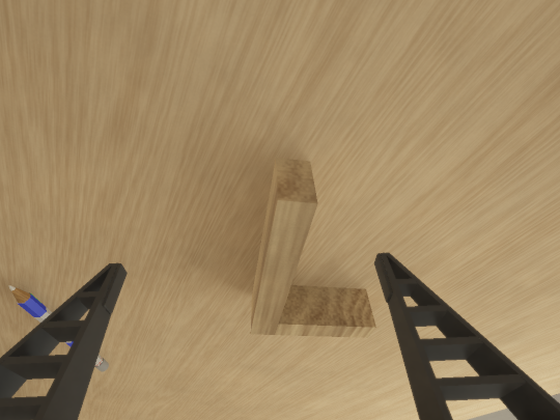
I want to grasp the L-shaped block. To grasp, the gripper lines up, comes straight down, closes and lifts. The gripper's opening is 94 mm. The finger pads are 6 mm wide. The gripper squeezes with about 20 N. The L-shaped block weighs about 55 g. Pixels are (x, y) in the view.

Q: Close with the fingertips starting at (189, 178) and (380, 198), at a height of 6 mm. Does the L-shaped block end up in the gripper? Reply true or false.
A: true
